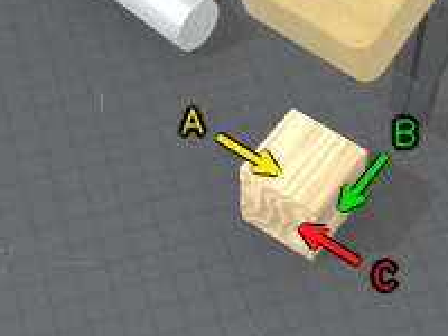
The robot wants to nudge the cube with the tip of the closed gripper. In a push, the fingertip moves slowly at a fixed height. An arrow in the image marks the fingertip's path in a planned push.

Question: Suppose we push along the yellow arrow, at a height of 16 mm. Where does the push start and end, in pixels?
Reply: From (220, 137) to (275, 170)

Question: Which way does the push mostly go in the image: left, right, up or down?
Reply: right

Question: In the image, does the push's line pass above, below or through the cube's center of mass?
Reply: Through it

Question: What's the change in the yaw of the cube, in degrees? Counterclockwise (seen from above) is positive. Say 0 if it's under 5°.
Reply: 0
